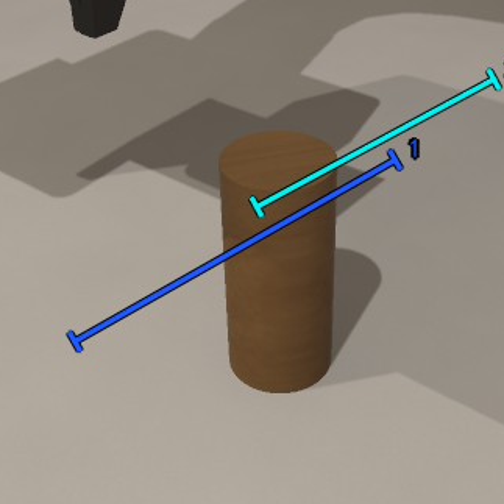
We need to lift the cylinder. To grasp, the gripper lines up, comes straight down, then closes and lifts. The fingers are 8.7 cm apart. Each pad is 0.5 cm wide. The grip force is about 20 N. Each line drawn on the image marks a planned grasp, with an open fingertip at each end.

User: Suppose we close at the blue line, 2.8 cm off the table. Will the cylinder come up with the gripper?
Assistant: Yes
